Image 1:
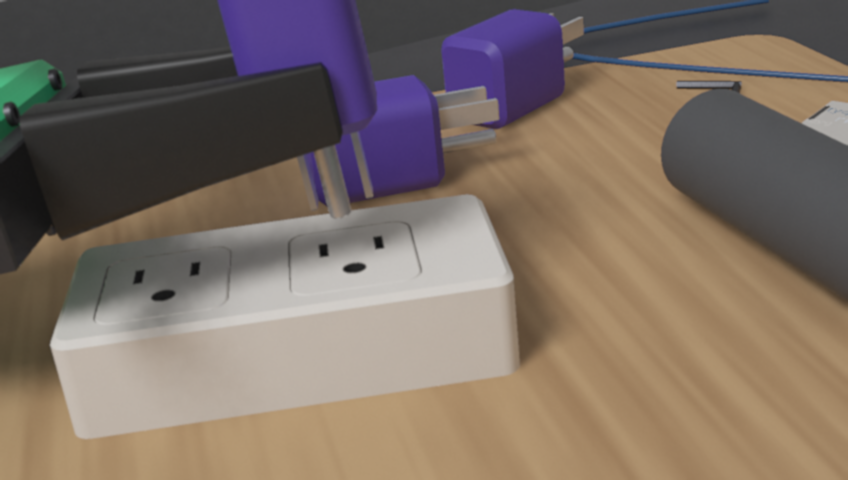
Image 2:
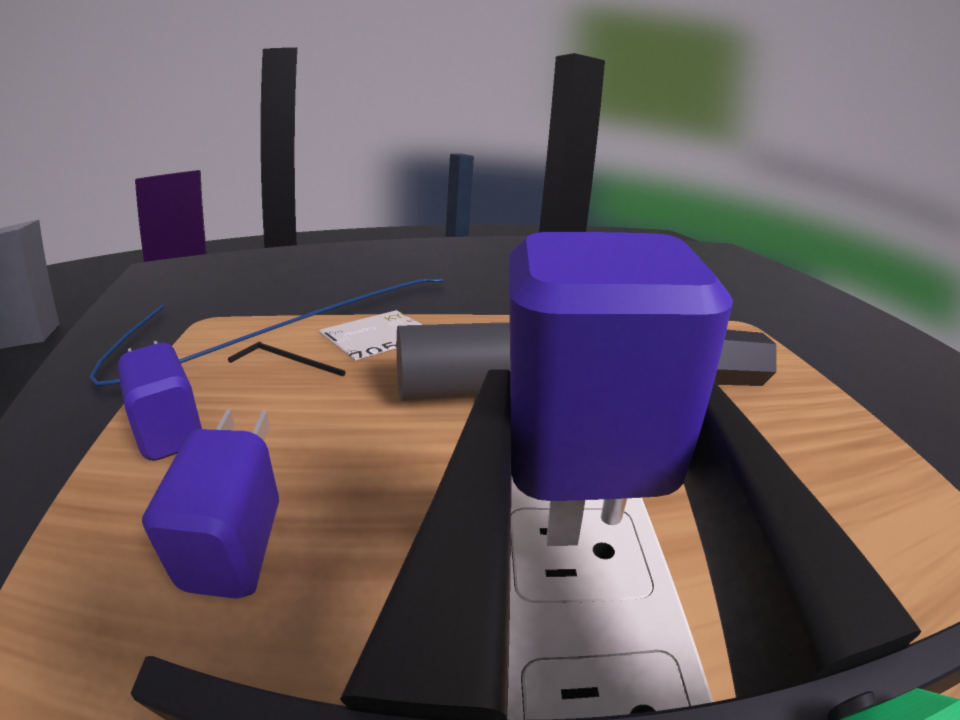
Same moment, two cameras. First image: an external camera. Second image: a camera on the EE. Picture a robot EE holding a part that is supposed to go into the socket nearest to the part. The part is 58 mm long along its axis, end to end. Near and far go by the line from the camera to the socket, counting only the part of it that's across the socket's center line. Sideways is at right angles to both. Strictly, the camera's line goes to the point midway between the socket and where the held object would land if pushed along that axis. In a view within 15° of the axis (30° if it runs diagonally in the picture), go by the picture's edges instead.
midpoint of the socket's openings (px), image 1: (352, 256)
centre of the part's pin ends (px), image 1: (341, 207)
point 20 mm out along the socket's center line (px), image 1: (341, 174)
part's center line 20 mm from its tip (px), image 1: (320, 121)
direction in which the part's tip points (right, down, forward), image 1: [0.21, 0.92, 0.33]
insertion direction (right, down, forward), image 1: [0.10, 0.89, 0.44]
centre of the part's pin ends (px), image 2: (584, 519)
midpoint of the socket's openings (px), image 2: (579, 551)
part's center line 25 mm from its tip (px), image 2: (597, 431)
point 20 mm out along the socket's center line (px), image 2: (598, 487)
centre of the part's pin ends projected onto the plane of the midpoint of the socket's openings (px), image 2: (573, 554)
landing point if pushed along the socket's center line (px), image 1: (348, 253)

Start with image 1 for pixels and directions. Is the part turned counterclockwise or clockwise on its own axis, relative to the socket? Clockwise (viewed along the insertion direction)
clockwise

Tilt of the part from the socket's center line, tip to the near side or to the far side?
near side

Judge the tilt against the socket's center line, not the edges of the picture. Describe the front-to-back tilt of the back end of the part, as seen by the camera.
Leaning away from the camera

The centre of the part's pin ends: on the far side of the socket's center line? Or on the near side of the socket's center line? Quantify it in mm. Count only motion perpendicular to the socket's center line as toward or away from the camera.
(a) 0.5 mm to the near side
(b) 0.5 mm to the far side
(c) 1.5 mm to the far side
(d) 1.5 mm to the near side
c

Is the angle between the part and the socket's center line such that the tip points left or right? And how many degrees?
right, 6 deg

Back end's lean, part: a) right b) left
b

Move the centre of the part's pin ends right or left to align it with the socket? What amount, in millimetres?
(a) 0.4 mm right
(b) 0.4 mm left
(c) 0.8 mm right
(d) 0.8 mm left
c

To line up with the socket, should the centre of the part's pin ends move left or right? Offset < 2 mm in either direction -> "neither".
neither

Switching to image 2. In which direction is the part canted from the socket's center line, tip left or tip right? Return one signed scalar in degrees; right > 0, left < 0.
4

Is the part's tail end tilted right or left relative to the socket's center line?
left
